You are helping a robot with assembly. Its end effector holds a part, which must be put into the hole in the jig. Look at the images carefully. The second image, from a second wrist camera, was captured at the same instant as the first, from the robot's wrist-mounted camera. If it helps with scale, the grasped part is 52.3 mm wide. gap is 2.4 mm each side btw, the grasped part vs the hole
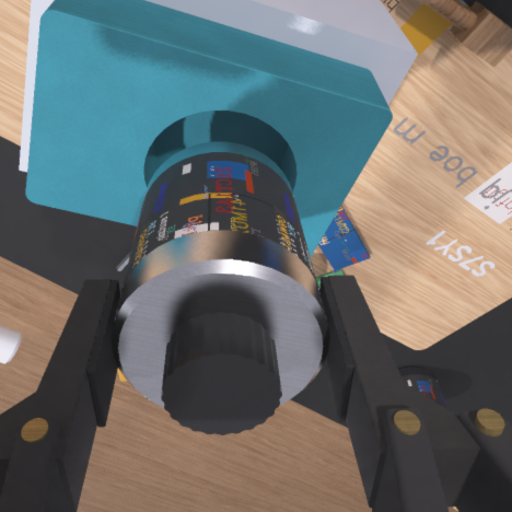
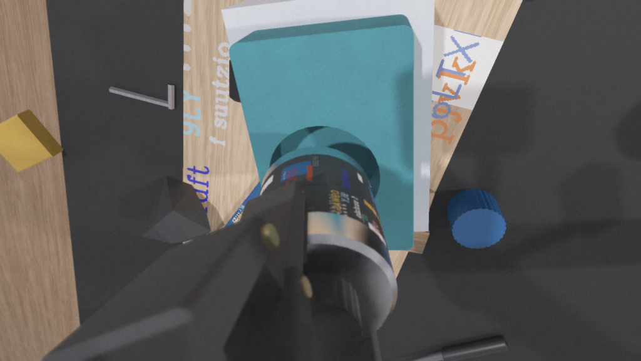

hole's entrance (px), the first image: [220, 177]
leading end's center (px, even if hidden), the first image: [219, 207]
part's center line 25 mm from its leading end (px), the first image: [219, 249]
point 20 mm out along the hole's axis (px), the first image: [219, 212]
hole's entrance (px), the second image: [323, 177]
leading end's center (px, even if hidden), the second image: [316, 194]
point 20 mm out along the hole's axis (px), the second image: [318, 199]
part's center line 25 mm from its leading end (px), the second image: [316, 225]
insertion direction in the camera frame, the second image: [0.14, -0.52, 0.85]
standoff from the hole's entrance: 15.1 mm
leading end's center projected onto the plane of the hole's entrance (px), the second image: [320, 178]
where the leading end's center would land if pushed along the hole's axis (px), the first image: [219, 180]
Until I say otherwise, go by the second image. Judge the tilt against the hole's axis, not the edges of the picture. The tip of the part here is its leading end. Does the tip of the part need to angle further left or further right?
Further right
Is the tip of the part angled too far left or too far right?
Too far left
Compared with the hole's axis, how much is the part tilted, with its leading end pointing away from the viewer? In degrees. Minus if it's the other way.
4
